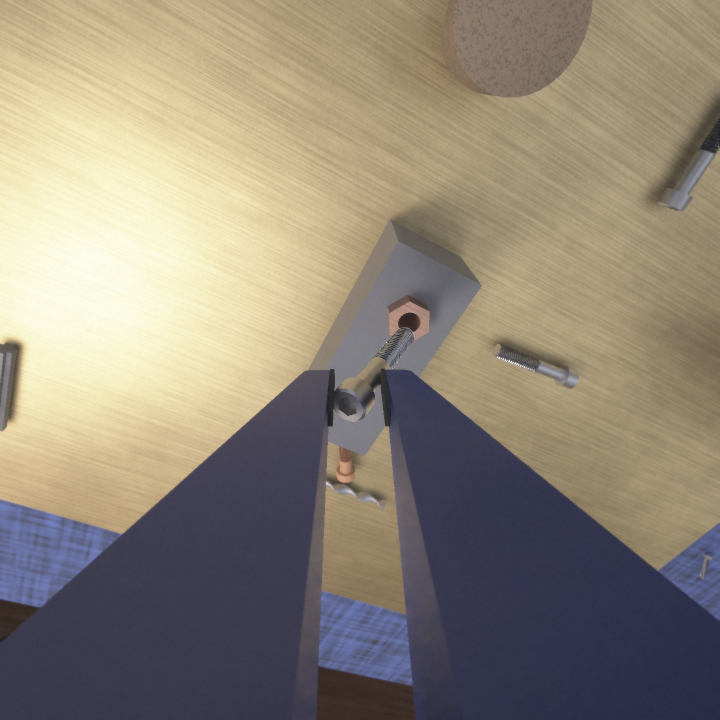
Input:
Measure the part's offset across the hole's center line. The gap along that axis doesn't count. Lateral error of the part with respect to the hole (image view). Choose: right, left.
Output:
Left

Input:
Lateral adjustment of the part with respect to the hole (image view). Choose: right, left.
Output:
Right

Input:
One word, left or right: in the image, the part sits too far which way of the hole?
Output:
left

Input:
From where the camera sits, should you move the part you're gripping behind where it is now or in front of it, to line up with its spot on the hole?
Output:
Behind

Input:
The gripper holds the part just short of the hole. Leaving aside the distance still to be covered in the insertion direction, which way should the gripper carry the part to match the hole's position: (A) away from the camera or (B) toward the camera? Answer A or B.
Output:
A

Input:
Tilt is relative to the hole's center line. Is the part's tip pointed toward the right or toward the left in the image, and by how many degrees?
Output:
Toward the right, 26°

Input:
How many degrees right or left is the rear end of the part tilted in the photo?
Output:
26° left.

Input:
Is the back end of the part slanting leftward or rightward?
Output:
It slants leftward.
